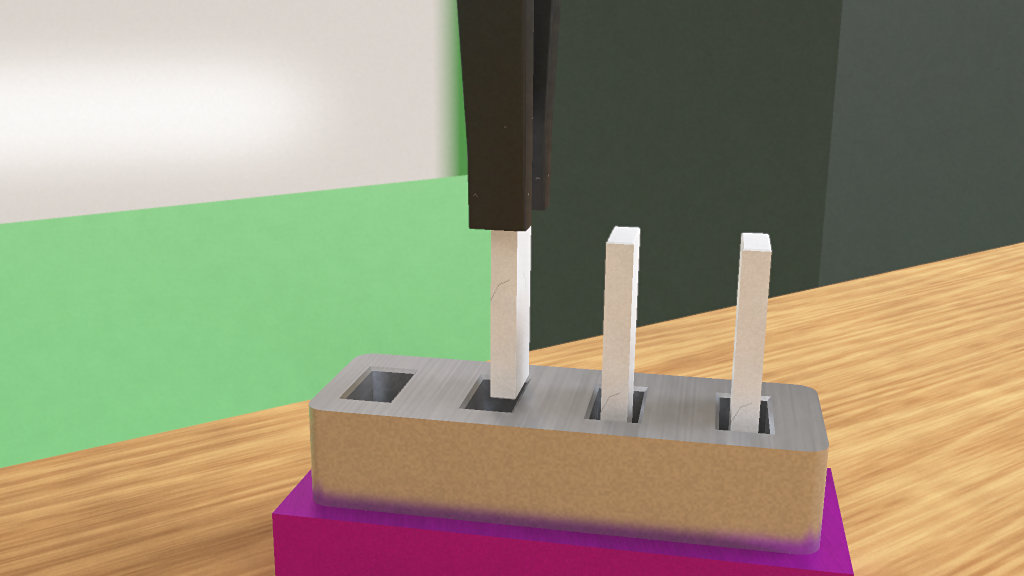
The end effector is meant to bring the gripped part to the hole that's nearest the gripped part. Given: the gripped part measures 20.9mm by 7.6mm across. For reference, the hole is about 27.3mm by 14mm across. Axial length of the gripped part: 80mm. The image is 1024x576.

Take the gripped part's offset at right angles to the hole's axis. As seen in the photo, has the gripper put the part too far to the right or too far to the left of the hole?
It has put it too far to the right.

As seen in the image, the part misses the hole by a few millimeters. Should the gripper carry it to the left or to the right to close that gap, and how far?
To the left, 4.2 mm

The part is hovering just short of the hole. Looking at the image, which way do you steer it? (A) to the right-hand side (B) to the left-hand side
B

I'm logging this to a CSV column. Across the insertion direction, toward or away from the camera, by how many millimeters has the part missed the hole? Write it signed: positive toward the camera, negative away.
-1.5

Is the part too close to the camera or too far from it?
Too far
